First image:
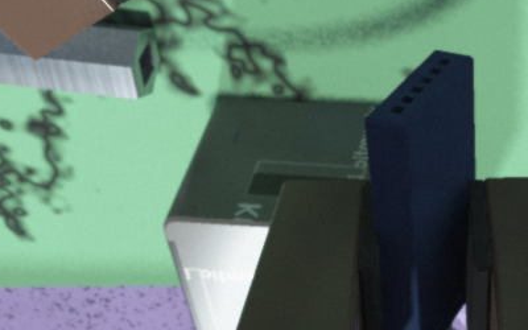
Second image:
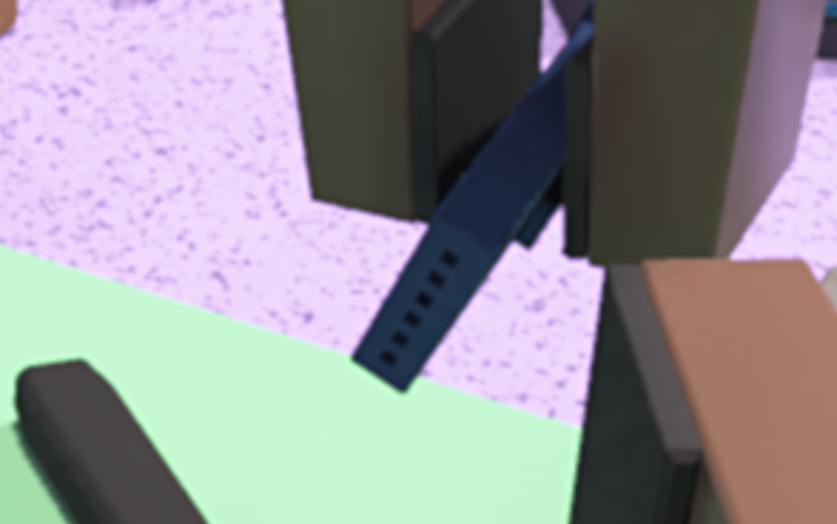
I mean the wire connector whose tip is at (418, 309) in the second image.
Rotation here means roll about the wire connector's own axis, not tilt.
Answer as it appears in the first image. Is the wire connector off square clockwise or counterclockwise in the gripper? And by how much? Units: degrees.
clockwise, 26 degrees
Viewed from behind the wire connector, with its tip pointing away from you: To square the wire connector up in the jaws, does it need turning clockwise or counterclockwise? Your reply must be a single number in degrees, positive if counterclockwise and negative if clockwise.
-26
